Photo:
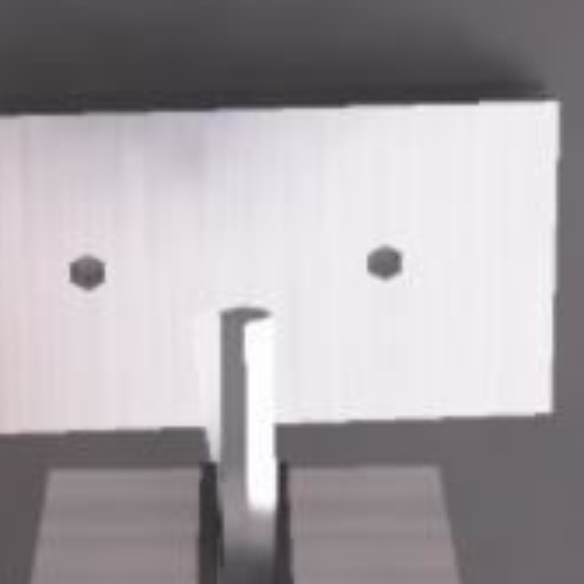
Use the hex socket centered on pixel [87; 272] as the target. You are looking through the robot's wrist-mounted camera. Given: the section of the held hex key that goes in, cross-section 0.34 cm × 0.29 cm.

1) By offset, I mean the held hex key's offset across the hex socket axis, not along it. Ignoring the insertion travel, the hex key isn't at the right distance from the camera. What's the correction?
Move it farther from the camera.
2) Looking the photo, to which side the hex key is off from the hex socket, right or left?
Right
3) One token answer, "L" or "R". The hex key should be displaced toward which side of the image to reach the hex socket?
L
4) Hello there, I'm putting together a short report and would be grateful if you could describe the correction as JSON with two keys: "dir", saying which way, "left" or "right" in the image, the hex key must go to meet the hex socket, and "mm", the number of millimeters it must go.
{"dir": "left", "mm": 10.8}
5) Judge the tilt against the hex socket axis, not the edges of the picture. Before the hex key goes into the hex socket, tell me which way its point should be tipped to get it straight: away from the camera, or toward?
Toward
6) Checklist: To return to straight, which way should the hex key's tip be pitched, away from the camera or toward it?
The tip should be pitched 3° toward the camera.
